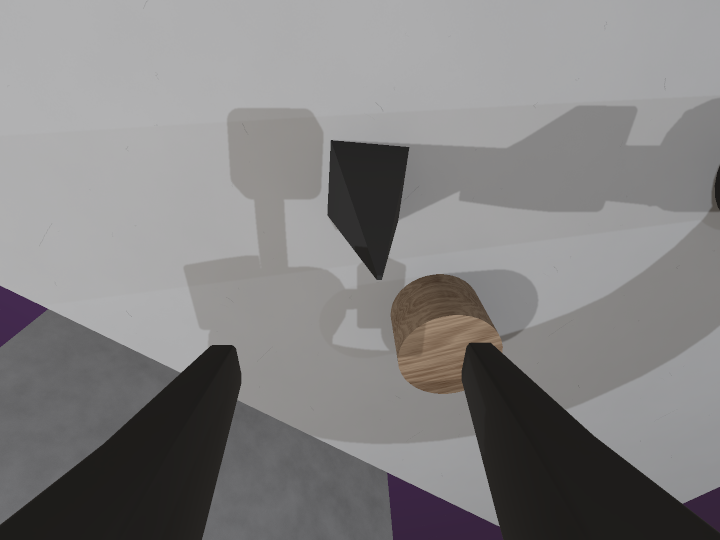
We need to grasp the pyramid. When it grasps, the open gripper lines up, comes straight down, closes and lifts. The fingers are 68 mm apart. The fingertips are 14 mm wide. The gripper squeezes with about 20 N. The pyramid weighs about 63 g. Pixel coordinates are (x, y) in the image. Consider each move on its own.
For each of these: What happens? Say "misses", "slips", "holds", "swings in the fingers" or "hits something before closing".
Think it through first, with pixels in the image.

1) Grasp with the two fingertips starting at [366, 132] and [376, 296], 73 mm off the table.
Way in: clear.
The fingers overlap it by 34 mm from their tips.
Width at the pads: 16 mm
Once gripped, the pads press on it about 10° from head-on.
Weight: about 63 g
Center of mass: [368, 198], 0 mm horizontally from the middle of where it's gripped
The pads can hold that.
Answer: holds

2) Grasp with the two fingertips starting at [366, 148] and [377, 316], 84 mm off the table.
Way in: clear.
The fingers overlap it by 23 mm from their tips.
Width at the pads: 12 mm
Once gripped, the pads press on it about 10° from head-on.
Weight: about 63 g
Center of mass: [368, 198], 0 mm horizontally from the middle of where it's gripped
The pads can hold that.
Answer: holds

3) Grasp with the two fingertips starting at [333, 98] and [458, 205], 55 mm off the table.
Way in: clear.
Between the pads: nothing. They close 6 mm to the side of it.
Answer: misses
